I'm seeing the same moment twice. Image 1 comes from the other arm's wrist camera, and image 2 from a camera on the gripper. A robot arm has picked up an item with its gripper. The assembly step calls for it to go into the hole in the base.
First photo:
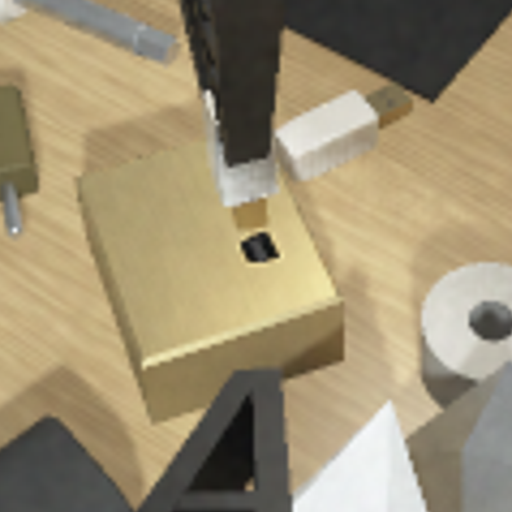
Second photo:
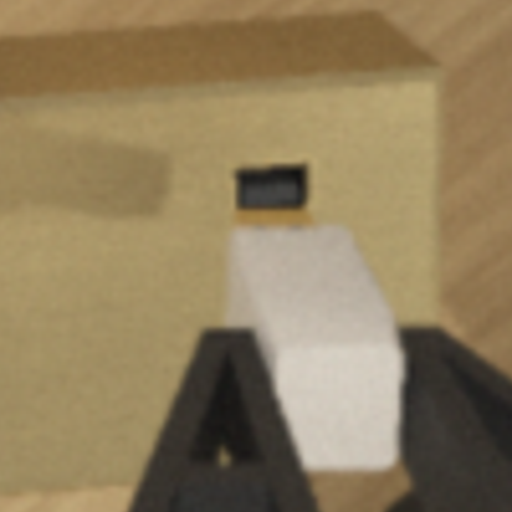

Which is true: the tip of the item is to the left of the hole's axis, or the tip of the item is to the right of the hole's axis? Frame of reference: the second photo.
left

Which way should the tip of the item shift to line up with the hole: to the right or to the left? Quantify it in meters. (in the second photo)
0.0024 m right

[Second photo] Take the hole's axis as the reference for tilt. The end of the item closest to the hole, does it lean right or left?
It leans right.

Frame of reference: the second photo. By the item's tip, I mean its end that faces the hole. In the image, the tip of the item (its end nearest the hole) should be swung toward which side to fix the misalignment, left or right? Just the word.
left
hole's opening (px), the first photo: (258, 248)
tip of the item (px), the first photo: (248, 217)
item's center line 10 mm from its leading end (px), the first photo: (245, 188)
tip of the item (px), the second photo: (268, 240)
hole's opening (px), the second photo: (271, 197)
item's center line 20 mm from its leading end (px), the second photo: (300, 319)
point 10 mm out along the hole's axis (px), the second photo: (293, 230)
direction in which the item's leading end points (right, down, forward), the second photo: [-0.03, -0.27, 0.96]
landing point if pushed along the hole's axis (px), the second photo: (249, 209)
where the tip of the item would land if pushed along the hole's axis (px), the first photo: (250, 241)

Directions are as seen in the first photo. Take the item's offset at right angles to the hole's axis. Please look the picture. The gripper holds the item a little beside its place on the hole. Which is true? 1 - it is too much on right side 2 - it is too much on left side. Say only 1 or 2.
2

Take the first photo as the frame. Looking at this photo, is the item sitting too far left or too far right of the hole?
It's sitting too far left.
